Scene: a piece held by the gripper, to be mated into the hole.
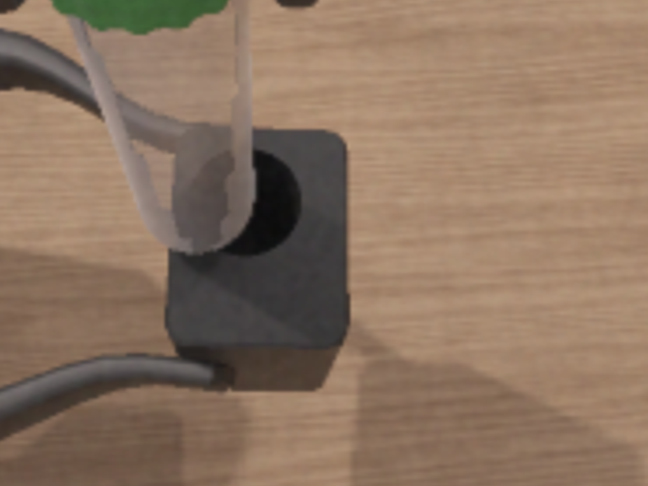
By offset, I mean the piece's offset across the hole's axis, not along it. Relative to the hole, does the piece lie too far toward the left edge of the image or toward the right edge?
It lies too far toward the left edge.
